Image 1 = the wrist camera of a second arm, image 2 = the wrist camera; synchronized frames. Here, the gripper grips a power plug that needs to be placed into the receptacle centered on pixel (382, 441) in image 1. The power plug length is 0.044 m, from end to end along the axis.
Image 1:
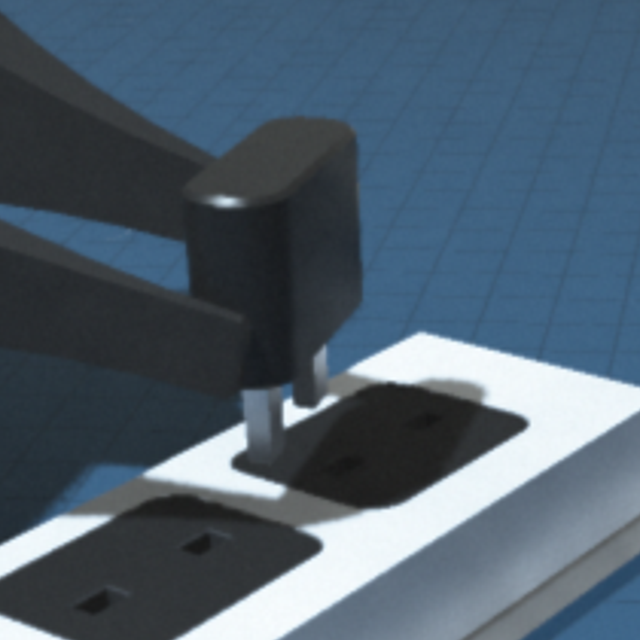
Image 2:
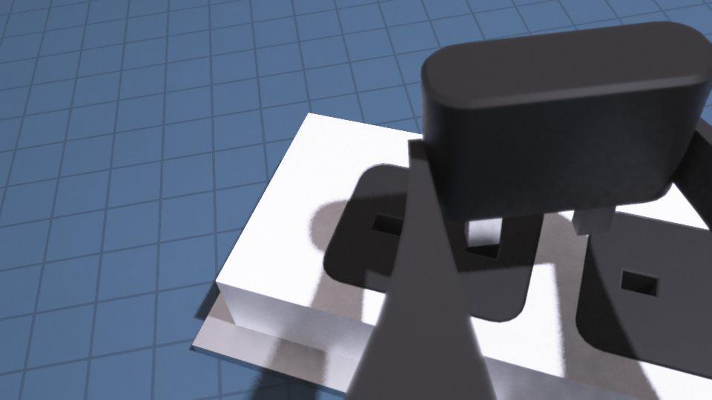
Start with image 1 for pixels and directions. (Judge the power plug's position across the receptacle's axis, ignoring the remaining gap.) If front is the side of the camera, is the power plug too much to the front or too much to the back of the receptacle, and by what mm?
Too much to the front, 15 mm.

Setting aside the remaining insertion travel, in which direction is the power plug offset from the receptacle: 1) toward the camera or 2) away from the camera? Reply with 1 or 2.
1

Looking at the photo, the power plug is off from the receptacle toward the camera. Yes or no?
Yes

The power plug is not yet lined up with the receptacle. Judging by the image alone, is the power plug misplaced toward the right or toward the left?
Toward the left

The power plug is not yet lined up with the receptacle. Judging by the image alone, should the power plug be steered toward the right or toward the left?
Toward the right

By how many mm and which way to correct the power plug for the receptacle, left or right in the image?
15 mm right

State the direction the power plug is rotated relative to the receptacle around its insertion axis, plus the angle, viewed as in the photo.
counterclockwise, 23°

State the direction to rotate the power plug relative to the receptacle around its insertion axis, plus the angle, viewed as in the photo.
clockwise, 23°

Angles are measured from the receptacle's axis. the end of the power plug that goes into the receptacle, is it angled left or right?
left
